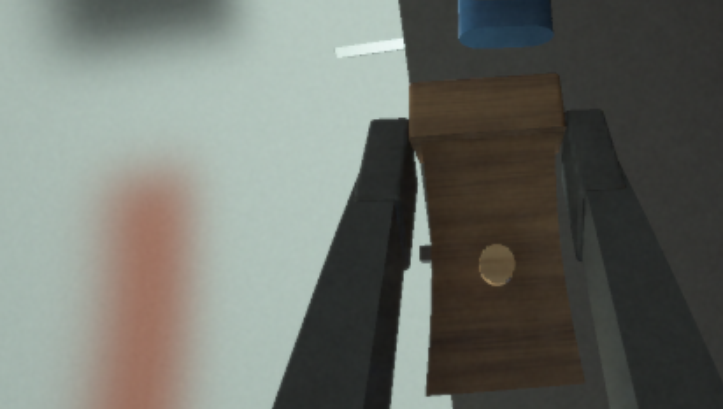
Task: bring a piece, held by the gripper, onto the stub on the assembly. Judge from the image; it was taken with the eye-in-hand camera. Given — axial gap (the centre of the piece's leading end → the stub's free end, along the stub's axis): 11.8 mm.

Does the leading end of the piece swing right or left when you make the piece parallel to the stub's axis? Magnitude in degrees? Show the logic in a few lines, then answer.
Leading end at (485, 94)
30 mm back along its center line: (496, 263)
If it were straight, that would be at (492, 263)
The difference has a component of 4.5 px right
At about 5.93 px/mm, that's 4.5 / 5.93 = 0.8 mm
Its back end leans asin(0.8 / 30) = 2° that way, so its leading end points left
Answer: right, 2°

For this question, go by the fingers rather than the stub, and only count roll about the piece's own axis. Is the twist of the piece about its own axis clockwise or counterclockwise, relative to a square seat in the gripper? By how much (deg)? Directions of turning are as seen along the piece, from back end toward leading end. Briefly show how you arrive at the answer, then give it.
Across its leading end, its midline runs from (413, 99) to (555, 90)
Square in the fingers, that would run from (413, 99) to (555, 90)
So it's rolled about 0°
Answer: 0°

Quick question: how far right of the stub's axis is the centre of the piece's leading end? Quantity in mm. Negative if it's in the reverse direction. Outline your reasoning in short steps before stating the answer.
Leading end at (485, 94), stub at (506, 37)
Gap along the axis ≈ 11.8 mm
Pushed straight on, it lands at (482, 39)
Its miss has a component of 23.9 px left
Scale that way ≈ 5.01 px/mm
Offset = 23.9 / 5.01 = 4.8 mm
Answer: -4.8

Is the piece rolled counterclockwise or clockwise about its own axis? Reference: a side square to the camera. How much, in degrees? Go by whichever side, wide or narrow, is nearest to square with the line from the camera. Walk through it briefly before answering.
Across its leading end, its midline runs from (413, 99) to (555, 90)
Square to the camera, that would run from (413, 100) to (555, 89)
So it's rolled about 0°
Answer: 0°

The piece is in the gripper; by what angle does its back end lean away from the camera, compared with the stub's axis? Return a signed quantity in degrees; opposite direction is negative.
-1

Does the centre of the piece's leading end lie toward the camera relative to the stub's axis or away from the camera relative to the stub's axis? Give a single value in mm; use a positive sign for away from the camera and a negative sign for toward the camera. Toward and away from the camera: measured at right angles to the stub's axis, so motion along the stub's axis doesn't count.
0.1
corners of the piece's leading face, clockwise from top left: (407, 82), (560, 71), (552, 106), (419, 115)
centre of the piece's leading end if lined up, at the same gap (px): (509, 93)
